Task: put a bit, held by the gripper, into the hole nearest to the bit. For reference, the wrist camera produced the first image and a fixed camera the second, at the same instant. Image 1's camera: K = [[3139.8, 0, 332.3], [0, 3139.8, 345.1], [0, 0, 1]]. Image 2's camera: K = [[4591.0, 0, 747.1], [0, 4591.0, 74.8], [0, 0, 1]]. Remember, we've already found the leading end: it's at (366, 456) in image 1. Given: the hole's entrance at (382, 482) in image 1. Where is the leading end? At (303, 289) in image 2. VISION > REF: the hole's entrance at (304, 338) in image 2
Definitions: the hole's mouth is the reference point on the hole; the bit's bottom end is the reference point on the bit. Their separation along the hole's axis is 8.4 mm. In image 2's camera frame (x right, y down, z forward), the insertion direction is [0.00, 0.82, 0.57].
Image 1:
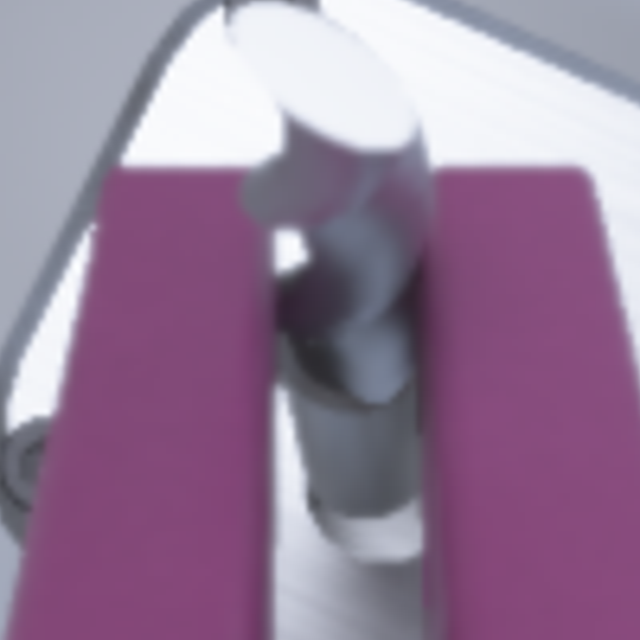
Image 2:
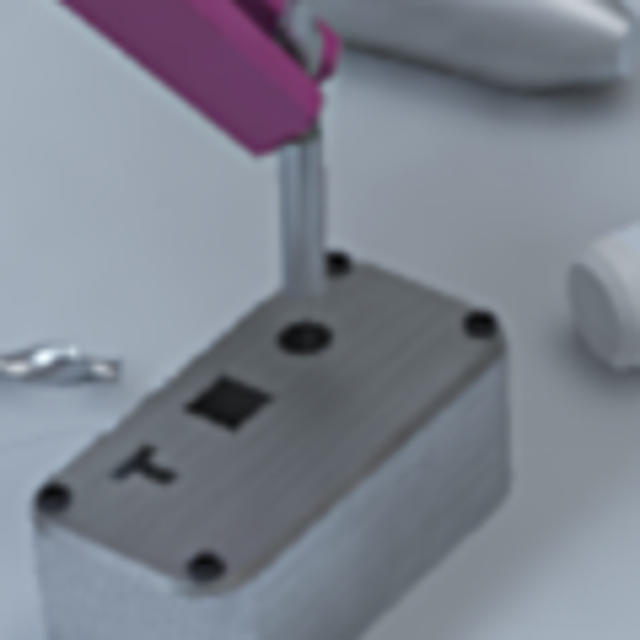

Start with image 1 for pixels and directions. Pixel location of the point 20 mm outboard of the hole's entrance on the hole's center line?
(374, 426)
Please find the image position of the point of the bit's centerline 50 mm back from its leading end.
(336, 195)
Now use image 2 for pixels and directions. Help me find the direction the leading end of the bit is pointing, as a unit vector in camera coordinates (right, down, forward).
[-0.04, 0.82, 0.58]
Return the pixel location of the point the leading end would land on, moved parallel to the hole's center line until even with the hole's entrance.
(306, 336)
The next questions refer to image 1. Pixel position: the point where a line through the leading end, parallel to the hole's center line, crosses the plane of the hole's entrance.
(370, 478)
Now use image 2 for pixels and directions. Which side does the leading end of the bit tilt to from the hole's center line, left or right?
Left
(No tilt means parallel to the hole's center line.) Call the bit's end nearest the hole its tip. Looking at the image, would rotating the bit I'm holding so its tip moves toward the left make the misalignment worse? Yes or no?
Yes
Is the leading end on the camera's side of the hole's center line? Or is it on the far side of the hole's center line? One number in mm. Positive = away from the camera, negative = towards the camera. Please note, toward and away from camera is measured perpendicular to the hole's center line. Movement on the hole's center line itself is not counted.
1
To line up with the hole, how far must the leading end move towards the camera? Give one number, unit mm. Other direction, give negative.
1
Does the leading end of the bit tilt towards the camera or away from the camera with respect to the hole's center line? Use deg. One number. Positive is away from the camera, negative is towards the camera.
1
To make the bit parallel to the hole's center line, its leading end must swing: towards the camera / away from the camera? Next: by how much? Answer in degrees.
Towards, 1°
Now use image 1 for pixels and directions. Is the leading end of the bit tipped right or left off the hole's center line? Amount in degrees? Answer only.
0°
